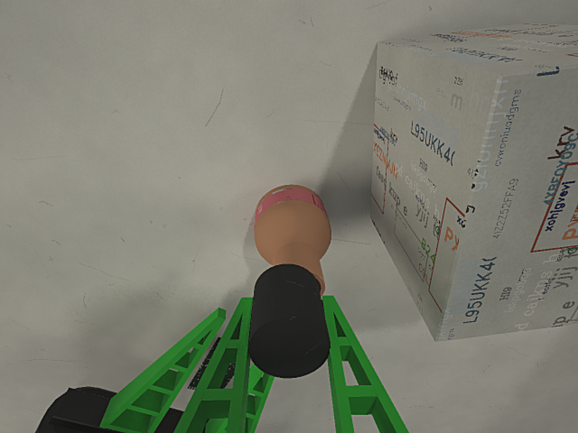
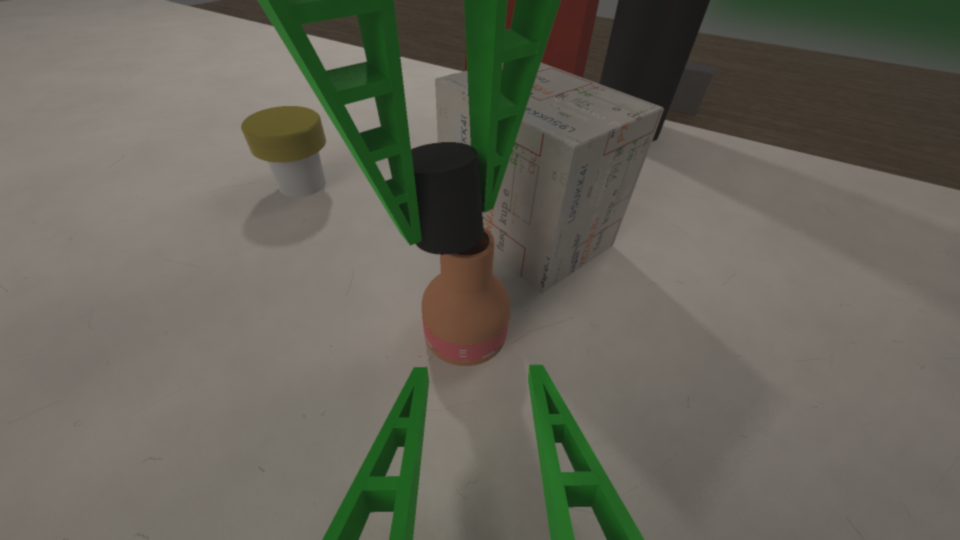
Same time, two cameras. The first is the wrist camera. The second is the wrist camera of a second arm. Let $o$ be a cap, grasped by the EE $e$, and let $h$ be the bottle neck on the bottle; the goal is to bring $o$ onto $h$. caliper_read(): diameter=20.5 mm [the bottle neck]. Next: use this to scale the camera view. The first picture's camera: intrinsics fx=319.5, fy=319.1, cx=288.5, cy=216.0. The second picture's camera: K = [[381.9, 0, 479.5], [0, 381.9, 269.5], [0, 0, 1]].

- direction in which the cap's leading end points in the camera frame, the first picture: [-0.04, -0.40, 0.92]
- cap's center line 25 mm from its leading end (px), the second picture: (439, 169)
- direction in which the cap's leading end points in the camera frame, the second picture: [0.08, 0.79, 0.61]
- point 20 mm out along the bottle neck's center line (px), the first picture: (306, 331)
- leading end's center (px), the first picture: (286, 290)
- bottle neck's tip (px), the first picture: (300, 289)

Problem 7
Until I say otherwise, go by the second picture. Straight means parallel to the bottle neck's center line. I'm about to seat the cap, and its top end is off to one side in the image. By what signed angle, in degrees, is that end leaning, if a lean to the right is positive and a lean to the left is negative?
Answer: -6°
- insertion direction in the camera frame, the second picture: [-0.03, 0.71, 0.70]

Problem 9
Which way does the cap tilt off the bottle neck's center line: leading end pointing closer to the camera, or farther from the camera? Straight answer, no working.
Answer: closer

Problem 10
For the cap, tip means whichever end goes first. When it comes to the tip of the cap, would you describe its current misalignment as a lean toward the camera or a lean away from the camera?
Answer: Toward
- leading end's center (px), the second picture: (449, 234)
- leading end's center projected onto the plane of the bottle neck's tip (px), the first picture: (285, 285)

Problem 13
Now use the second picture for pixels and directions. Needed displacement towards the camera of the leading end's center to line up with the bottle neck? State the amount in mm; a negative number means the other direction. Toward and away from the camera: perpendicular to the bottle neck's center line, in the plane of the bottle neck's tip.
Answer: -0.7
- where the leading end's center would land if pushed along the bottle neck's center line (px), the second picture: (449, 241)
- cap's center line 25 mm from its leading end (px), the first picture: (289, 338)
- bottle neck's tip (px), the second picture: (467, 240)
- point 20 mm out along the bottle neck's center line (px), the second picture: (467, 194)
